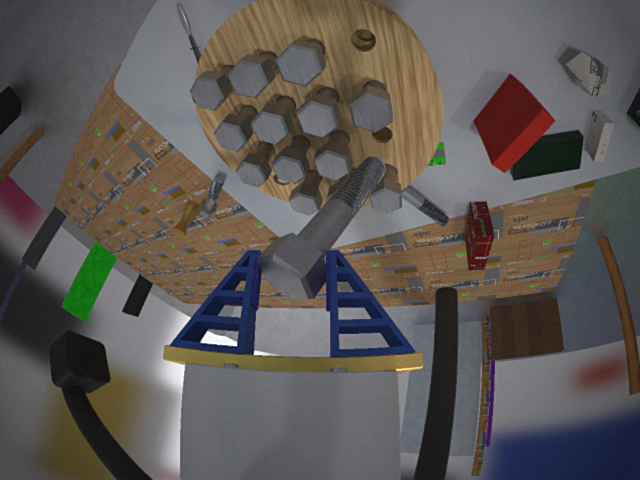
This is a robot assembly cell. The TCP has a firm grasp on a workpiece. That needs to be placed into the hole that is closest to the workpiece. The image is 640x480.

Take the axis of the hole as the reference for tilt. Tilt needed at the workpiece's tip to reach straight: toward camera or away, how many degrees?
Toward, 7.8°

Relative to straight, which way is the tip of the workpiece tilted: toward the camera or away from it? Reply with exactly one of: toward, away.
away

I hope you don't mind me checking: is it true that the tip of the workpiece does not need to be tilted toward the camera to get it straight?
No

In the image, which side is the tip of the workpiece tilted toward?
Right

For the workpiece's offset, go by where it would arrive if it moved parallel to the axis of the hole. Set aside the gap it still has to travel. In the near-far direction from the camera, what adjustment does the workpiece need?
Move it farther from the camera.

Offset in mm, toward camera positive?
8.9 mm

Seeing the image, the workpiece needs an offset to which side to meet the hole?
The right

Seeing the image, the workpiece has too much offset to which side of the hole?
The left

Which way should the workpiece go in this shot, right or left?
It should go right.
